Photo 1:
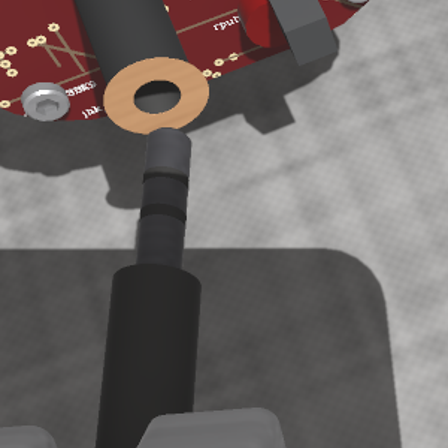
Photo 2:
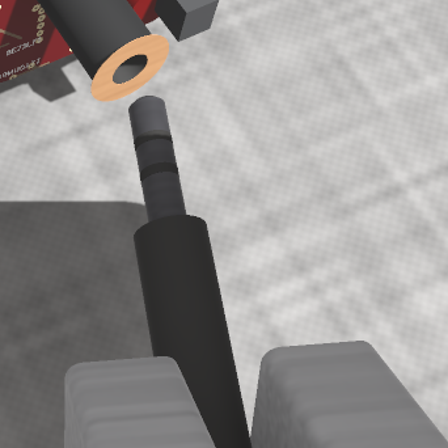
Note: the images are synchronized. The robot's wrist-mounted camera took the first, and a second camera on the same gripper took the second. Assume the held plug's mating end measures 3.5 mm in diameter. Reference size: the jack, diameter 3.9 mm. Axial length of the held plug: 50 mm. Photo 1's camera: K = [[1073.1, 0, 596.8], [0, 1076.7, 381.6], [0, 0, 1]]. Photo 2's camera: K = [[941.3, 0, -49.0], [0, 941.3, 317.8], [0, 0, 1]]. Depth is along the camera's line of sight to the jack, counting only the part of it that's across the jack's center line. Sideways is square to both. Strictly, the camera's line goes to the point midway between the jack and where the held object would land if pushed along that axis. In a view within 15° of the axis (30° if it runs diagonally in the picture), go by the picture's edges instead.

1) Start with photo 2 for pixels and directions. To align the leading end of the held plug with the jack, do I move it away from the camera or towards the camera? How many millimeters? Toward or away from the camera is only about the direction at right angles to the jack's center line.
0.5 mm towards
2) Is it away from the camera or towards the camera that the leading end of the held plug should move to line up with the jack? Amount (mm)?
0.5 mm towards
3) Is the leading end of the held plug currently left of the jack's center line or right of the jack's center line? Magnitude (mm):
0.6 mm left
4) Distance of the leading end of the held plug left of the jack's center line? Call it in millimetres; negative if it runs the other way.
0.6
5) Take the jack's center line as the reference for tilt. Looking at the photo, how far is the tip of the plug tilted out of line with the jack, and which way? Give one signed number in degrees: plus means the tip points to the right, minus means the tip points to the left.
20°
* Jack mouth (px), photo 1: (157,96)
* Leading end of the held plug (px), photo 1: (170,135)
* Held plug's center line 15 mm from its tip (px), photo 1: (156,295)
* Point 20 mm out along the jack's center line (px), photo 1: (230,280)
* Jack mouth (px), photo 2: (129,69)
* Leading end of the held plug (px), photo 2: (145,102)
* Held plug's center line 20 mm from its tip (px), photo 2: (181,292)
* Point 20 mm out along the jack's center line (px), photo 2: (244,229)
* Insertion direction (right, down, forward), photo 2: [-0.44, -0.82, 0.38]
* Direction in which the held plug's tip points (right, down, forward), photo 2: [-0.08, -0.92, 0.38]
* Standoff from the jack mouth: 3.7 mm
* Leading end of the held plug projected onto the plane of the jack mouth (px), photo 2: (125,75)
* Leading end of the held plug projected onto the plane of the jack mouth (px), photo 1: (157,103)
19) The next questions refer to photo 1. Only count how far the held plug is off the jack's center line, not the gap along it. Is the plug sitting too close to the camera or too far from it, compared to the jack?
Too far
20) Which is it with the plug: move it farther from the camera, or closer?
Move it closer to the camera, 0.8 mm.
